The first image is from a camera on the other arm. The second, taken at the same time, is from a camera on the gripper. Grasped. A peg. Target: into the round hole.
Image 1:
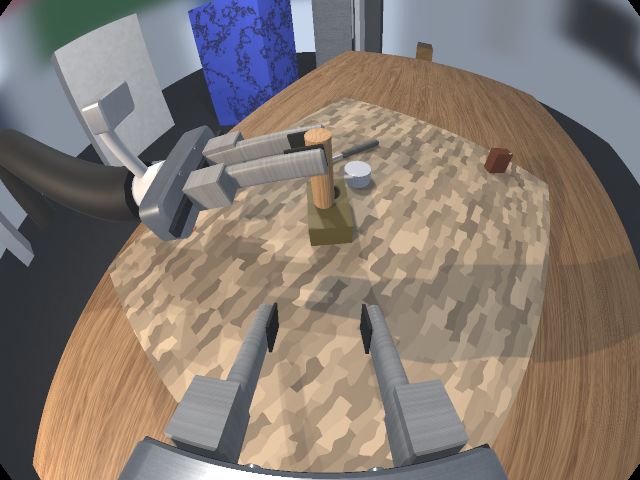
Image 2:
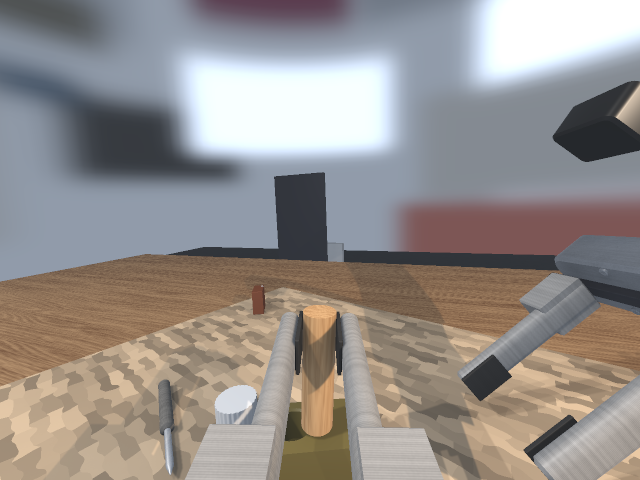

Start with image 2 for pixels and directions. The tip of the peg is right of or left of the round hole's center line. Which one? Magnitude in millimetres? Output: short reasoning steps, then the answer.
Bottom at (316, 422), round hole at (292, 423)
Gap along the axis ≈ 3.1 mm
Pushed straight in, it lands at (317, 427)
Its miss has a component of 24.1 px right
Scale that way ≈ 1.63 px/mm
Offset = 24.1 / 1.63 = 14.8 mm
=> Right, 14.8 mm
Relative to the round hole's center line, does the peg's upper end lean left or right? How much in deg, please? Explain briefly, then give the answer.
Bottom at (316, 422)
50 mm back along its center line: (318, 346)
If it were straight, that would be at (313, 345)
The difference has a component of 5.2 px right
At about 1.71 px/mm, that's 5.2 / 1.71 = 3.0 mm
Its upper end leans asin(3.0 / 50) = 3° that way, so its bottom points left
=> Right, 3°
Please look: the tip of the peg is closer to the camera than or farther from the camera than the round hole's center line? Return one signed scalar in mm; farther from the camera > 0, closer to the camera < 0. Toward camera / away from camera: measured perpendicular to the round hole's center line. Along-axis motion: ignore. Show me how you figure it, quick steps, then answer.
Image 2: bottom at (316, 422), round hole at (292, 423)
Image 1: bottom at (324, 200), round hole at (328, 192)
Let g be the gap along the axis, d the offset away from image 2's camera, and s the offset to the right in image 2
s ≈ 14.8 mm
In image 2 it looks -1.5 mm out along the axis: 0.75 g + 0.66 d - 0.03 s = -1.5
In image 1 it looks -3.9 mm across the axis (right is positive): 1.0 d + 0.08 s = -3.9
Solving: g = 3.1 mm, d = -5.1 mm
=> -5.1
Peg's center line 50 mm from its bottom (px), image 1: (320, 157)
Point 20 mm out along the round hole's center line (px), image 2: (291, 394)
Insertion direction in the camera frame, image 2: [0.04, 0.99, 0.13]
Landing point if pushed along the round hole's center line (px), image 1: (324, 203)
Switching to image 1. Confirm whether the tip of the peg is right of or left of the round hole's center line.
Left
